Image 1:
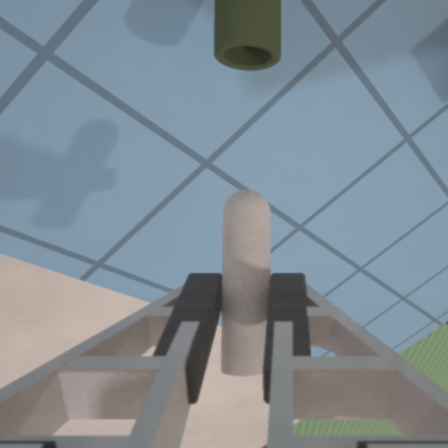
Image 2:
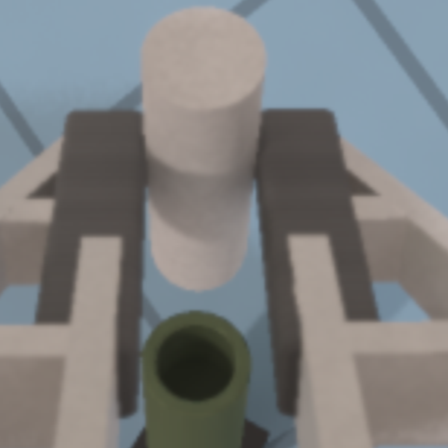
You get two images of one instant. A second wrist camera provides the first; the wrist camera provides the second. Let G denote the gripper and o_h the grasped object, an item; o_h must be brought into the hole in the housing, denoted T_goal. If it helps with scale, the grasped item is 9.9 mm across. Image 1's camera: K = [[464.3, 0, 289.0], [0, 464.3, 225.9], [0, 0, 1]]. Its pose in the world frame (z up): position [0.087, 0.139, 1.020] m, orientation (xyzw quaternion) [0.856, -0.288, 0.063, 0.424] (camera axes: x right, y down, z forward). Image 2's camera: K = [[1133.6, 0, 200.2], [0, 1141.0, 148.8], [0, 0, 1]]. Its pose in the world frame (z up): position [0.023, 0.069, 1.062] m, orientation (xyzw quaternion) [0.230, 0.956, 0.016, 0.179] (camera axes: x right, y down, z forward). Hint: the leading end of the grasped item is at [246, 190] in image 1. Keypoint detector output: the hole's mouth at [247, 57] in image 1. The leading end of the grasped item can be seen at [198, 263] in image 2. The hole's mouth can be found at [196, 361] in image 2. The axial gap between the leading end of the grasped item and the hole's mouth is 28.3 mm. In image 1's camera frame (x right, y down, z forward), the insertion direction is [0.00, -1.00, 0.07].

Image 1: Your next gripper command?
It's lined up and straight, so guide it straight in.
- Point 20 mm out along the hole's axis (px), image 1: [247, 150]
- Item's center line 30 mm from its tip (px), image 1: [245, 336]
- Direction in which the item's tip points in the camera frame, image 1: [0.00, -1.00, 0.07]
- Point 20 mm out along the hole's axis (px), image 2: [197, 295]
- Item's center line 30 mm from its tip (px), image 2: [202, 104]
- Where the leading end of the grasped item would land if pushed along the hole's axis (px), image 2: [196, 361]
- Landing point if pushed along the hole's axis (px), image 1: [247, 57]
